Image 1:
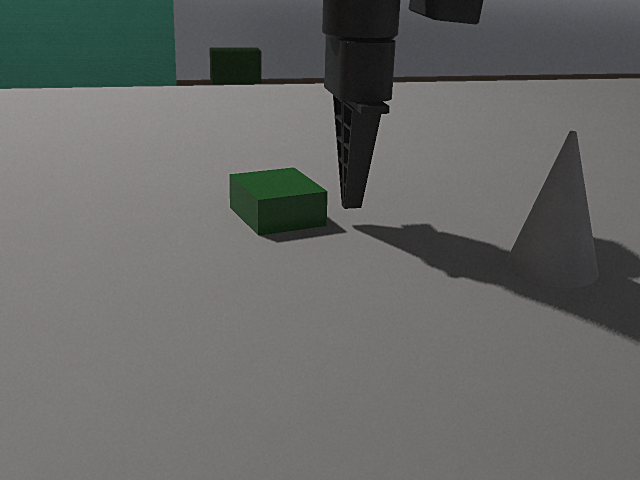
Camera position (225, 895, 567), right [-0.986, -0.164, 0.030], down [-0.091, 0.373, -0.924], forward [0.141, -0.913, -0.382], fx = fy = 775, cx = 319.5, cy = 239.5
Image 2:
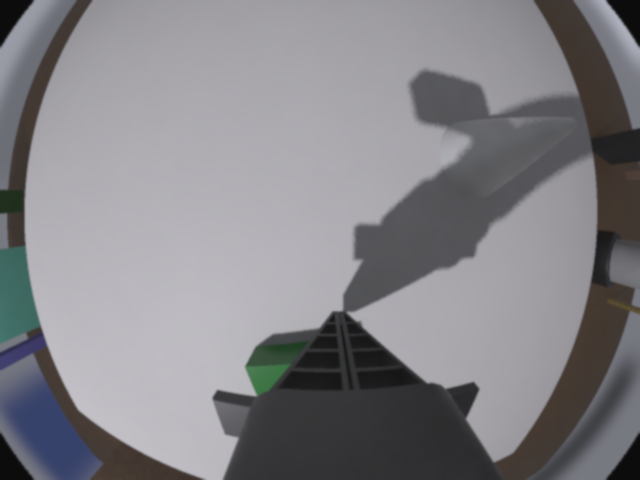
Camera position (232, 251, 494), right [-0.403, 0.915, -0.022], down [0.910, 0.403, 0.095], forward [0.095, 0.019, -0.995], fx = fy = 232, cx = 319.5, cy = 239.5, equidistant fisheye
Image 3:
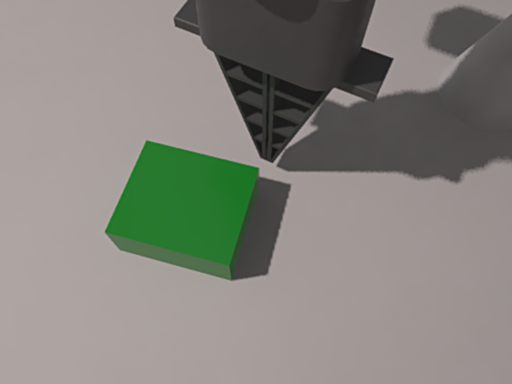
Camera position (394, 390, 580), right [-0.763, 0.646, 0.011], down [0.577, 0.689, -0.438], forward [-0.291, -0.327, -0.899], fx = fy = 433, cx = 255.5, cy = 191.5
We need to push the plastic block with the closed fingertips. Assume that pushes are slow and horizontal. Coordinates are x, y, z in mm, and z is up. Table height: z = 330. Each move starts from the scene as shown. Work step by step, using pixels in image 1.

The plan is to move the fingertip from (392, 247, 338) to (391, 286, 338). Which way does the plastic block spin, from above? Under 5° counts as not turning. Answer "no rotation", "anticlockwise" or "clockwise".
Center of mass: (277, 199)
Path: (247, 189) to (238, 203)
Looking along the push, its line passes 34 mm right of the center of mass.
Pushing on the right turns it counterclockwise.
Answer: anticlockwise

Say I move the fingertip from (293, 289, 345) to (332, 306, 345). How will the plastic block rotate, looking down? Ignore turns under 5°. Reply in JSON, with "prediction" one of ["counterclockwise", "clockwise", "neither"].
Center of mass: (277, 199)
Path: (351, 206) to (301, 209)
Looking along the push, its line passes 27 mm left of the center of mass.
Pushing on the left turns it clockwise.
Answer: {"prediction": "clockwise"}

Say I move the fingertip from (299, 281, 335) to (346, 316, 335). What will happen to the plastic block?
Center of mass: (277, 199)
Path: (344, 214) to (282, 224)
Looking along the push, its line passes 29 mm left of the center of mass.
Pushing on the left turns it clockwise.
Answer: It slides, and turns clockwise by about 40° (seen from above).

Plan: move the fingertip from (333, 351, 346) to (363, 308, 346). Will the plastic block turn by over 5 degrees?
Center of mass: (277, 199)
Path: (289, 228) to (264, 206)
Looking along the push, its line passes 17 mm left of the center of mass.
Pushing on the left turns it clockwise.
Answer: Yes

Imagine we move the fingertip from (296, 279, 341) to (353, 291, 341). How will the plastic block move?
Center of mass: (277, 199)
Path: (349, 207) to (280, 206)
Looking along the push, its line passes 5 mm left of the center of mass.
Pushing on the left turns it clockwise.
Answer: It slides, and turns clockwise by about 10° (seen from above).
